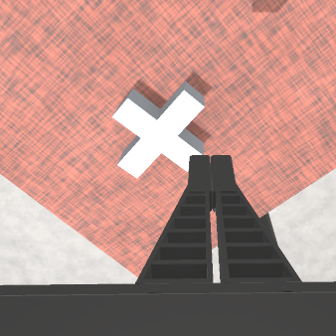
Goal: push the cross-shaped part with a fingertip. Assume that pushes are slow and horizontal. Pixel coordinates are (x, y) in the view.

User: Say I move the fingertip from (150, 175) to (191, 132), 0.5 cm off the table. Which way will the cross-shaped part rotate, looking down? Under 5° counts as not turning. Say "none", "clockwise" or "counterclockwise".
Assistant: counterclockwise
